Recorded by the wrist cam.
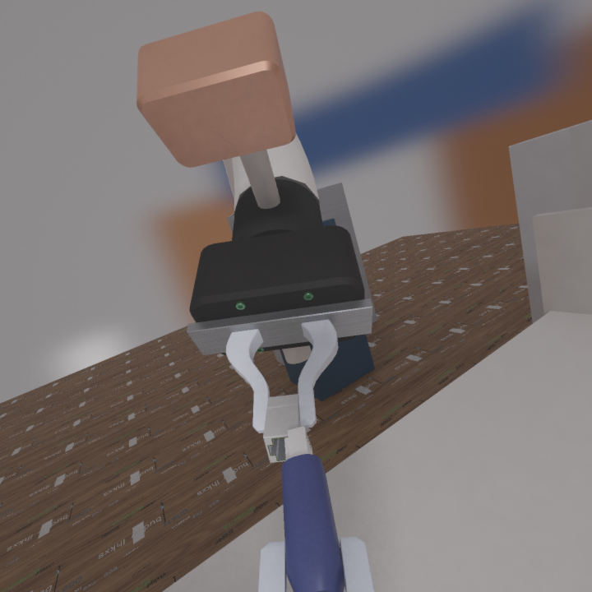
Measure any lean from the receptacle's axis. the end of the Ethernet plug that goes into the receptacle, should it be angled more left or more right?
right
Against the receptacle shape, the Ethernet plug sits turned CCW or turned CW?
CCW
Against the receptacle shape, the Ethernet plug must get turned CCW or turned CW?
CW
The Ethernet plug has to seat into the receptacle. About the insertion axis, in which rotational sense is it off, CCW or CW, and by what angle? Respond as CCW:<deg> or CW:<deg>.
CCW:6
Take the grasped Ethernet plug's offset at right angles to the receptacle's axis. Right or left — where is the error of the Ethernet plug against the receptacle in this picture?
Right
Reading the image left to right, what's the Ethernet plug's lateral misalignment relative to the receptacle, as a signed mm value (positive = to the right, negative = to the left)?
+6.3 mm
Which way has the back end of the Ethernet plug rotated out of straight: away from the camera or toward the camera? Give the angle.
Toward the camera, 2°
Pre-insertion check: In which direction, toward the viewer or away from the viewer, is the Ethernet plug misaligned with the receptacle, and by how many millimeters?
Toward the viewer, 6.5 mm
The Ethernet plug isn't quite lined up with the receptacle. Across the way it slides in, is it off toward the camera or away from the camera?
toward
